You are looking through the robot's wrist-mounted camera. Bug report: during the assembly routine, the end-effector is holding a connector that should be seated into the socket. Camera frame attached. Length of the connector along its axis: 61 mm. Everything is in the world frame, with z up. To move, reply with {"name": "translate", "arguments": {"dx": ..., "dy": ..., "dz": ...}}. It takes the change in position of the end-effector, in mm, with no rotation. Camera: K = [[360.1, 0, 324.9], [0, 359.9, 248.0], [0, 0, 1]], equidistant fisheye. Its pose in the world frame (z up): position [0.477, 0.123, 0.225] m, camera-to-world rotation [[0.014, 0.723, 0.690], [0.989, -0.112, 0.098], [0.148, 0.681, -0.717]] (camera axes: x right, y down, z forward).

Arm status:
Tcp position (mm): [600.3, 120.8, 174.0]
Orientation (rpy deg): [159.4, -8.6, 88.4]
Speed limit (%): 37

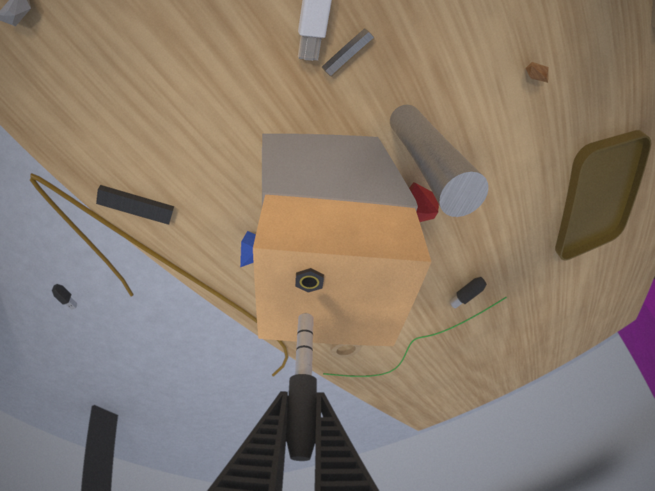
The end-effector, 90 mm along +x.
{"name": "translate", "arguments": {"dx": 90.0, "dy": 0.0, "dz": 0.0}}
